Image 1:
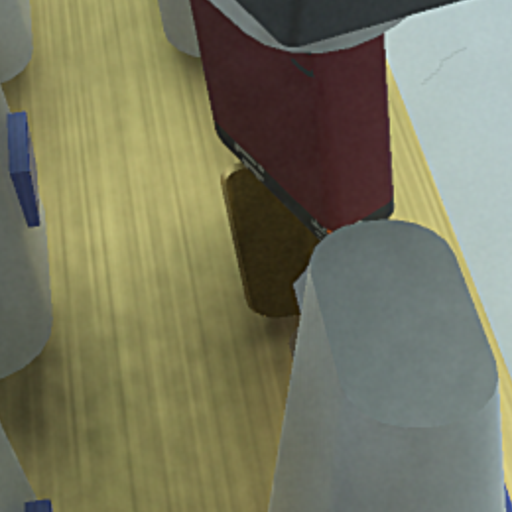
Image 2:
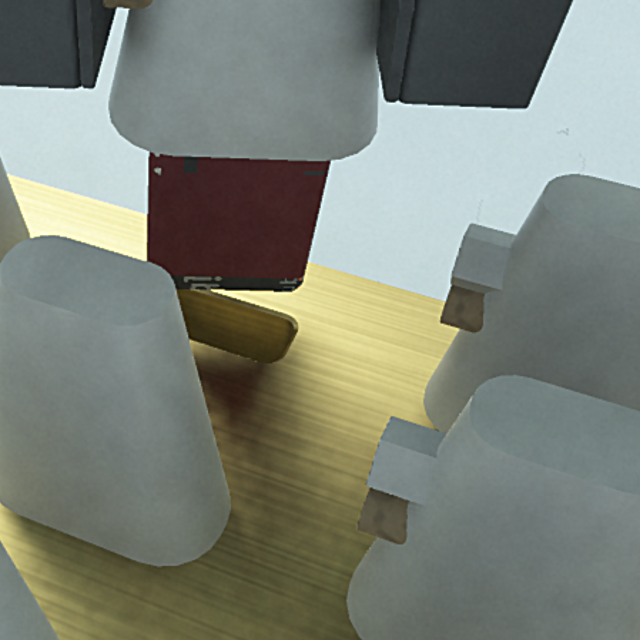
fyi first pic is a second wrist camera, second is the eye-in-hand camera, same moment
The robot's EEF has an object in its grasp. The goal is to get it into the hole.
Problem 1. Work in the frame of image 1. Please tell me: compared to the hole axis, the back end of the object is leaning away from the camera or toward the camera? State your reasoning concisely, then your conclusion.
If it were straight, the object would be seen about 50° from end-on
It's seen about 44° from end-on
Its back end leans 50 - 44 = 6° toward the camera, so its tip points away from the camera
So: Toward
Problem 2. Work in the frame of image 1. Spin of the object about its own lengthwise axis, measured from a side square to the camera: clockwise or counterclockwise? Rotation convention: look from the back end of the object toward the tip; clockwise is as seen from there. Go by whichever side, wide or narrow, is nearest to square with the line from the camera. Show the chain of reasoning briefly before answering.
Across its tip, its midline runs from (271, 192) to (332, 156)
Square to the camera, that would run from (265, 179) to (339, 169)
So it's rolled about 30° counterclockwise
So: Counterclockwise
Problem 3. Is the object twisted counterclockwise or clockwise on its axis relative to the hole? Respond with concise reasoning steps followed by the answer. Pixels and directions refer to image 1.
Across its tip, its midline runs from (271, 192) to (332, 156)
Matched to the hole, that would run from (265, 182) to (339, 166)
So it's rolled about 25° counterclockwise
So: Counterclockwise
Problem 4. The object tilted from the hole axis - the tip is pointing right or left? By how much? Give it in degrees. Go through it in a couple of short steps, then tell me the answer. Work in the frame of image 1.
Tip at (302, 174)
10 mm back along its center line: (289, 77)
If it were straight, that would be at (300, 66)
The difference has a component of 11.5 px left
At about 14.05 px/mm, that's 11.5 / 14.05 = 0.8 mm
Its back end leans asin(0.8 / 10) = 5° that way, so its tip points right
So: 5° right
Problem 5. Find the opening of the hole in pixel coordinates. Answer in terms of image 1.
(282, 232)
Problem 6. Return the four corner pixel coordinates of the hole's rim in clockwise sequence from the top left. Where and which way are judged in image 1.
(222, 167), (307, 156), (350, 303), (255, 317)
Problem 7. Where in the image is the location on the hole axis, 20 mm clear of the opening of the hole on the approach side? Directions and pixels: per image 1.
(276, 19)
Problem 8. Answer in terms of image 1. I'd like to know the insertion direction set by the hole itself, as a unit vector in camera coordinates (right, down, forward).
[0.06, 0.70, 0.71]
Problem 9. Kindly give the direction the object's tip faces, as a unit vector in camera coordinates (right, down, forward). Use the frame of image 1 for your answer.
[0.14, 0.61, 0.78]
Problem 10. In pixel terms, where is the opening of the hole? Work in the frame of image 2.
(212, 318)
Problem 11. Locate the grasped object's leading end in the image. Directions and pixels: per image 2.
(223, 269)
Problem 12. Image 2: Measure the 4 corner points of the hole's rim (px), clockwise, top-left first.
(153, 275), (299, 320), (276, 364), (125, 316)
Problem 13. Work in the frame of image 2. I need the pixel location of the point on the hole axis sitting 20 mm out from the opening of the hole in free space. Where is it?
(215, 170)
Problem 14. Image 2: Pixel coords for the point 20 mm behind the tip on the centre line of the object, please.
(241, 126)
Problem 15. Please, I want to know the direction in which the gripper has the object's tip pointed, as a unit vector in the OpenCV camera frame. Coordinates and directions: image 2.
[-0.06, 0.55, 0.83]
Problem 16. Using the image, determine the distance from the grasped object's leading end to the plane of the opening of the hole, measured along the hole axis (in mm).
6.2
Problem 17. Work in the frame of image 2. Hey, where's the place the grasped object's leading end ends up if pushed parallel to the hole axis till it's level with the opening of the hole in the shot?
(222, 310)
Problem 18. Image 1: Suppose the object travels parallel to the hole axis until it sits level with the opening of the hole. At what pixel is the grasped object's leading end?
(303, 233)
